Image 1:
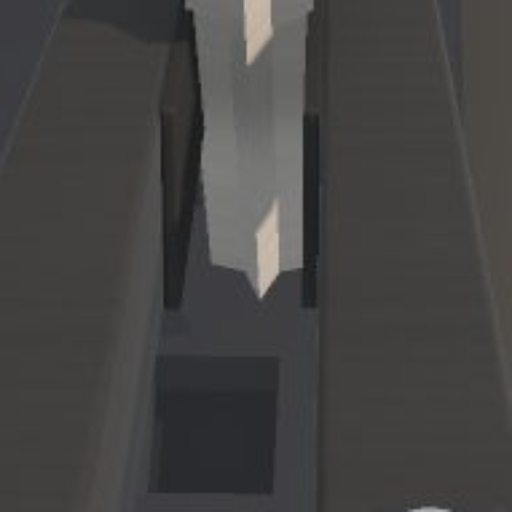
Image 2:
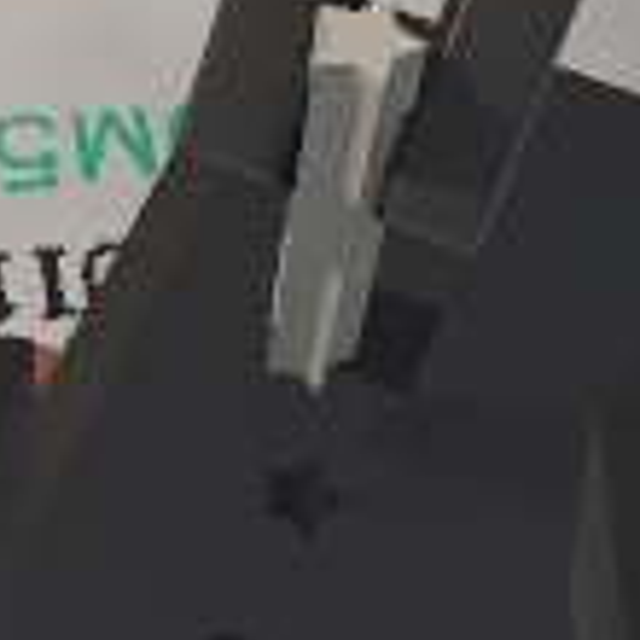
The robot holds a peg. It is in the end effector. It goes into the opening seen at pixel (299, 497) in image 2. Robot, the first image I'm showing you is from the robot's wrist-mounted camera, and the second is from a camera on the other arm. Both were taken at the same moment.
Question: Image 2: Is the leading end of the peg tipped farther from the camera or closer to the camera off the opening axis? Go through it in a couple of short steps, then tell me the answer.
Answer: If it were straight, the peg would be seen about 34° from end-on
It's seen about 29° from end-on
Its top leans 34 - 29 = 5° closer to the camera, so its leading end points farther from the camera
Answer: farther
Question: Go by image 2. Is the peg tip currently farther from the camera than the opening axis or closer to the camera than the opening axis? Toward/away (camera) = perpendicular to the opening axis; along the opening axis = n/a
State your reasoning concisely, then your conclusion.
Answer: Image 2: leading end at [306, 350], opening at [299, 497]
Image 1: leading end at [263, 248], opening at [226, 186]
Let g be the gap along the axis, d the offset away from image 2's camera, and s the offset to the right in image 2
s ≈ -2.3 mm
In image 2 it looks 14.5 mm out along the axis: 0.5 g + 0.87 d + 0.01 s = 14.5
In image 1 it looks -5.7 mm out along the axis: 0.36 g - 0.93 d - 0.06 s = -5.7
Solving: g = 10.8 mm, d = 10.5 mm
Answer: farther
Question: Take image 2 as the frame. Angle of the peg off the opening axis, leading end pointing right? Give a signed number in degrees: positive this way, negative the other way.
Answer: 0
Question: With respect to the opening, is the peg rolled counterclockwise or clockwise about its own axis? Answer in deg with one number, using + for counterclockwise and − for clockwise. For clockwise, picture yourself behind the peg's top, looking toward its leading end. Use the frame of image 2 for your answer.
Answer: -1
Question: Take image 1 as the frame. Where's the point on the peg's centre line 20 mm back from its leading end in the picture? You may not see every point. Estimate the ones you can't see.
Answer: [258, 143]
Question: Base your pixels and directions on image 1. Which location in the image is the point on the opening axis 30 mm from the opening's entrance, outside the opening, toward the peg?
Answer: [217, 56]
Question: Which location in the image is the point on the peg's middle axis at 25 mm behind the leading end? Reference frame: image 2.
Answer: [332, 218]
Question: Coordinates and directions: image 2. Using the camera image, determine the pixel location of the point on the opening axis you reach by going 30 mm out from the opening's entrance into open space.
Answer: [335, 333]
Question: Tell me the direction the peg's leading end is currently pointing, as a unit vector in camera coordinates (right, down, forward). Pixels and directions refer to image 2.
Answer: [-0.07, 0.48, 0.87]
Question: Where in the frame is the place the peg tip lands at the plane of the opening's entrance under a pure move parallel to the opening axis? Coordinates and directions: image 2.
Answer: [295, 407]
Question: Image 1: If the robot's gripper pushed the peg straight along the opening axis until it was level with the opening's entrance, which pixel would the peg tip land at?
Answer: [264, 287]
